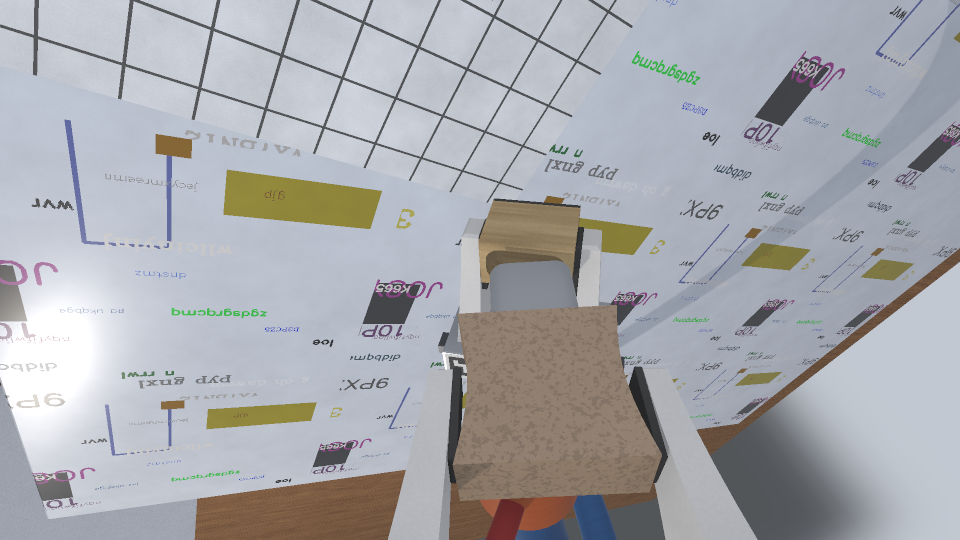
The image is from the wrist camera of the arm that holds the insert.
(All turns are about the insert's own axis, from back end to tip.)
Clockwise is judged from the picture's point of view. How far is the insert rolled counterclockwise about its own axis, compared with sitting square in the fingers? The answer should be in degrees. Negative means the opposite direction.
3
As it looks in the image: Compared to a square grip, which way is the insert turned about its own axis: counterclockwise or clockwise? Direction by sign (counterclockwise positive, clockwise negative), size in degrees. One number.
3
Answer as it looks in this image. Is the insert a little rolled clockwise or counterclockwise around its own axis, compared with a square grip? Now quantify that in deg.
3° counterclockwise
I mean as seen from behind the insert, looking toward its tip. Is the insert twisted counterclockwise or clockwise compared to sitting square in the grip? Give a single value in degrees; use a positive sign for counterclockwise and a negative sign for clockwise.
3
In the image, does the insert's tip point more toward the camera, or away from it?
away
